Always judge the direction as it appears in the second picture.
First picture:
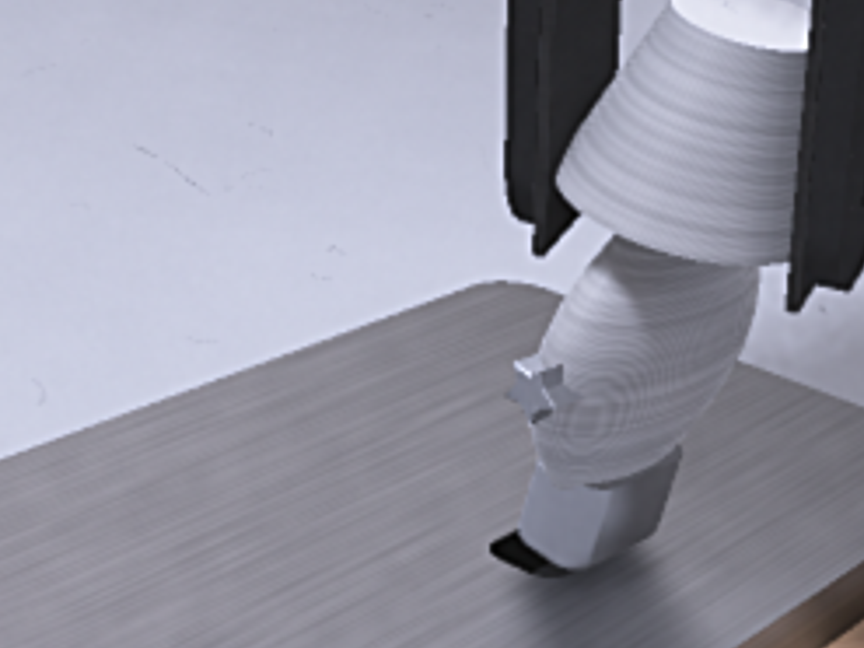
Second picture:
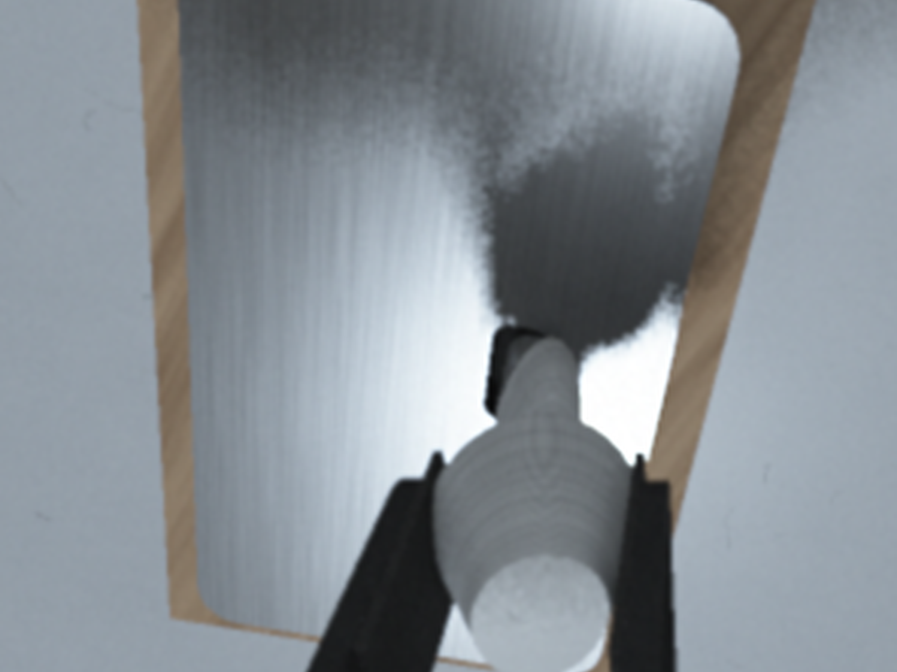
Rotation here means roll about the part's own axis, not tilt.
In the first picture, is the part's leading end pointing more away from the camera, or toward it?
Away

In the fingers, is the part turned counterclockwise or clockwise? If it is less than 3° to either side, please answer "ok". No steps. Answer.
Clockwise

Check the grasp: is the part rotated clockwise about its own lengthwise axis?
Yes
